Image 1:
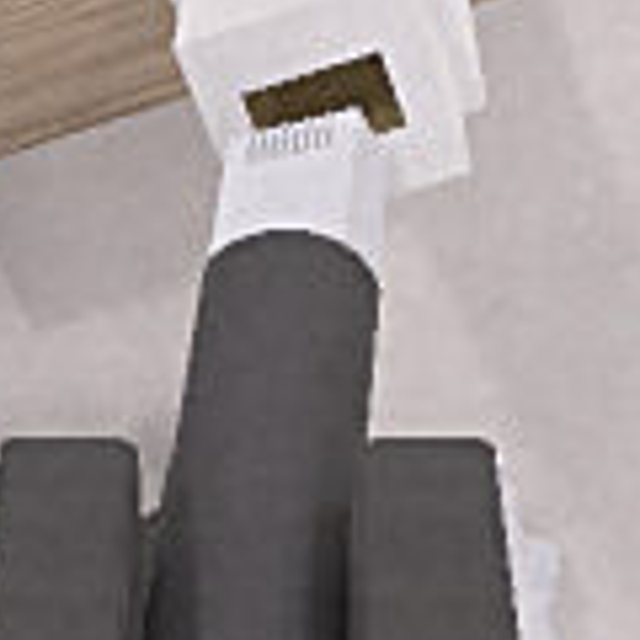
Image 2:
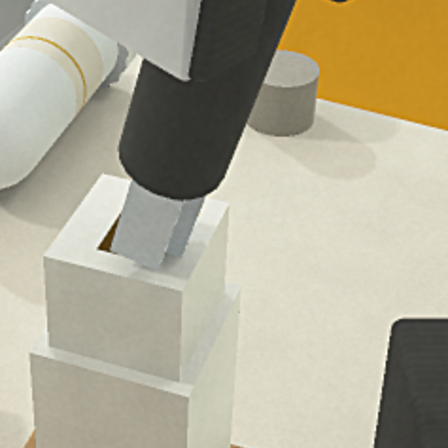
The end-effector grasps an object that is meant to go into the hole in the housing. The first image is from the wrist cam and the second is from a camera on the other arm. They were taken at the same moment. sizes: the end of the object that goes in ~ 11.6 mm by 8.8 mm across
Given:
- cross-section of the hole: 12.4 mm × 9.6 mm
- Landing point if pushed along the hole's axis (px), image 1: [309, 138]
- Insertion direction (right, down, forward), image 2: [-0.02, 0.83, 0.56]
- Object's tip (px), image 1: [308, 148]
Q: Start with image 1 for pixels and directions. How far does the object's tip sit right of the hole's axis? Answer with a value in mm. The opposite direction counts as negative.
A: -1
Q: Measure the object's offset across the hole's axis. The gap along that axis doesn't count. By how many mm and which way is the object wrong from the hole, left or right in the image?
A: 1 mm left
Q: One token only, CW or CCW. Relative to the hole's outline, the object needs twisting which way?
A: CW
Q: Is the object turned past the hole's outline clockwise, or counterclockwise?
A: counterclockwise
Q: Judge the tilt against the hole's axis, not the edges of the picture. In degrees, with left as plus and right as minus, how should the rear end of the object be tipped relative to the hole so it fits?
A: -4°
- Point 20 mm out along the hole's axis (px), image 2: [139, 100]
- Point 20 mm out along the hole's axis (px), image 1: [323, 224]
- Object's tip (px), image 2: [148, 229]
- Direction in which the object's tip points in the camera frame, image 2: [-0.21, 0.63, 0.75]
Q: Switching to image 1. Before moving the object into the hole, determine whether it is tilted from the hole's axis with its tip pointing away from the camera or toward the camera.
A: Toward
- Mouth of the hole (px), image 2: [139, 228]
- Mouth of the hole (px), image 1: [324, 110]
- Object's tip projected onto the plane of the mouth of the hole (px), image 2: [148, 241]
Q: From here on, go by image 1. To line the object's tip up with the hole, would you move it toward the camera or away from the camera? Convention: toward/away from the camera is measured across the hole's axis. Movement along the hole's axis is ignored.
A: Toward
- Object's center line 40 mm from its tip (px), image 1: [257, 551]
